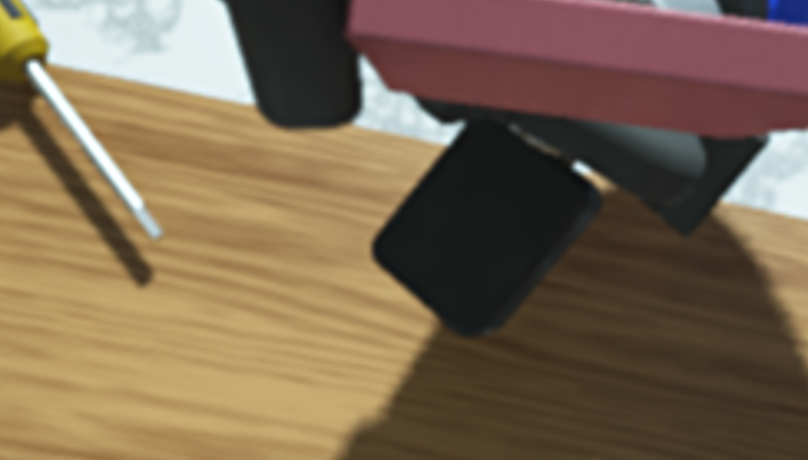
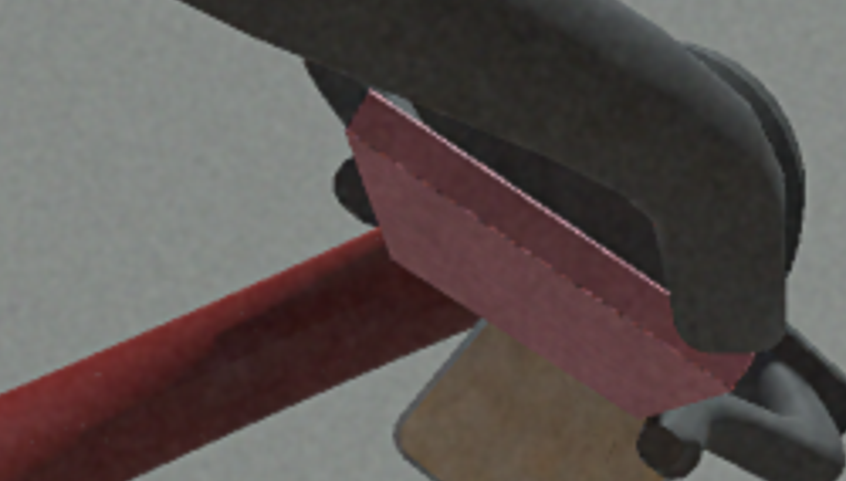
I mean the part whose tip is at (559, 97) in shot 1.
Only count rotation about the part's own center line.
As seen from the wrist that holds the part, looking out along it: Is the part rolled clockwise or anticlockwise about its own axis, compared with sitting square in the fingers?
Clockwise

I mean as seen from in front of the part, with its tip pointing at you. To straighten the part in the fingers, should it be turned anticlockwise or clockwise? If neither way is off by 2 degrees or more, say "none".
Clockwise
